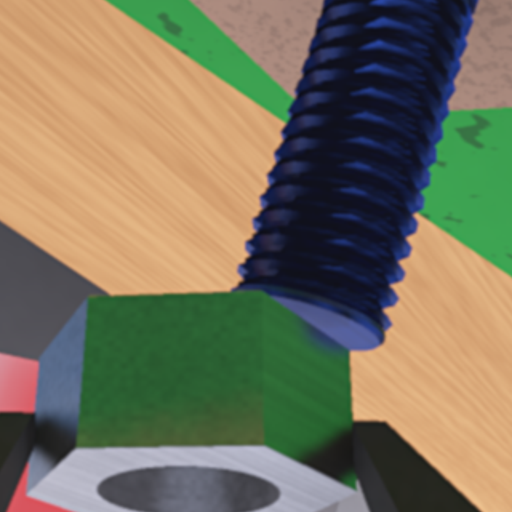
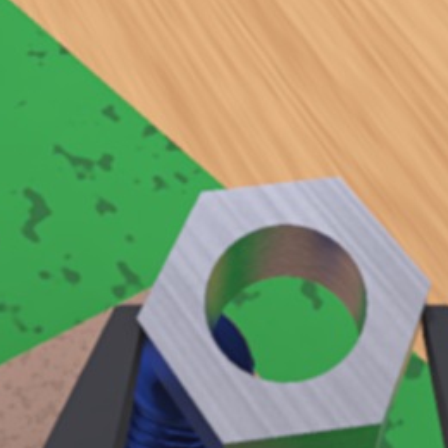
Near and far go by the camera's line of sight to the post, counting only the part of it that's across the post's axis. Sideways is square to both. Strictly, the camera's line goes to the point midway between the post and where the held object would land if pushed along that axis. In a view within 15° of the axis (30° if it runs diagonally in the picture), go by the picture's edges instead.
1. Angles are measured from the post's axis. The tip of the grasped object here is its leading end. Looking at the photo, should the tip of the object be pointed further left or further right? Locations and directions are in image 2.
It should be pointed further left.
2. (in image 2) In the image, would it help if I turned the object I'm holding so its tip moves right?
No
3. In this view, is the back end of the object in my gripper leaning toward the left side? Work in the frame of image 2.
Yes
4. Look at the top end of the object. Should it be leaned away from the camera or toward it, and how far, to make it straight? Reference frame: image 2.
Away from the camera, 17 degrees
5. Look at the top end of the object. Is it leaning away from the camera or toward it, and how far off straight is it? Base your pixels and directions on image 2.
Toward the camera, 17 degrees
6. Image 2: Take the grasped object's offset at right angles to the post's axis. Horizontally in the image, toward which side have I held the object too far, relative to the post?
The right.
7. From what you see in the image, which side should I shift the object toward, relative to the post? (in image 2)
The left
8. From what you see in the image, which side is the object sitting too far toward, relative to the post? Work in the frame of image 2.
The right
